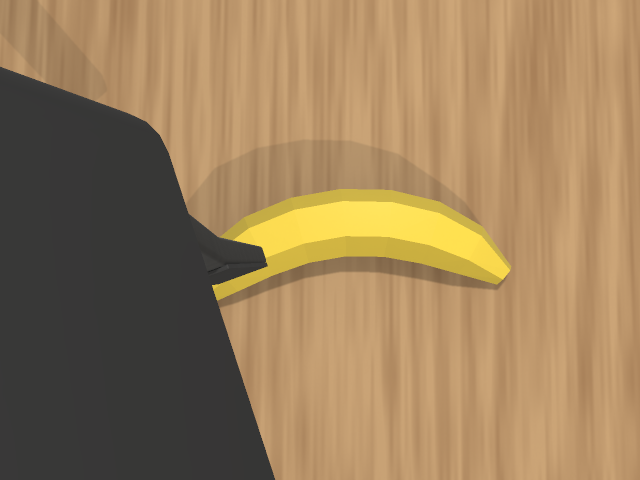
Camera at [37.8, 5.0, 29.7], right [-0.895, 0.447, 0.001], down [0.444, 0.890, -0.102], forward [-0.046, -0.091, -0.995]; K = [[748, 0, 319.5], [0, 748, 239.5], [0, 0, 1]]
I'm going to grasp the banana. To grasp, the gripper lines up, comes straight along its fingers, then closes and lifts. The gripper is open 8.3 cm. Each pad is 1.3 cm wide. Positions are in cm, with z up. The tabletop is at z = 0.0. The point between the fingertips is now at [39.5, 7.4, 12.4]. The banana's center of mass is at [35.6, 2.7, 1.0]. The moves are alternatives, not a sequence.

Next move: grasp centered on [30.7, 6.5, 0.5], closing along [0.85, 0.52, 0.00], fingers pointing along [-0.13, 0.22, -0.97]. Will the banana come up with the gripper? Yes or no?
Yes

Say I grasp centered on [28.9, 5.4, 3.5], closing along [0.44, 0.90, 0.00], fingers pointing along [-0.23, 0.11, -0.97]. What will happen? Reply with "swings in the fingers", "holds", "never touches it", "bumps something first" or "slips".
never touches it
